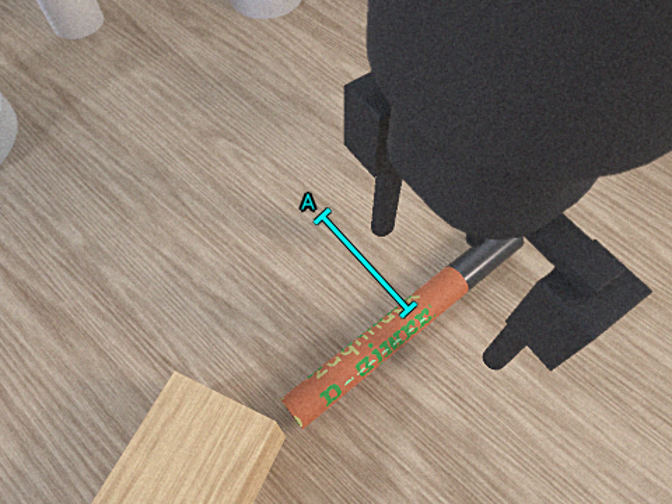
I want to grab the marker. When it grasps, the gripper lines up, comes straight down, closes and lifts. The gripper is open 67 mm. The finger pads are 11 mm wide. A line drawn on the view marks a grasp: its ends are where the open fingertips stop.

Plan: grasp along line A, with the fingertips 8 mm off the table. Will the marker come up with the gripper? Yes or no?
No
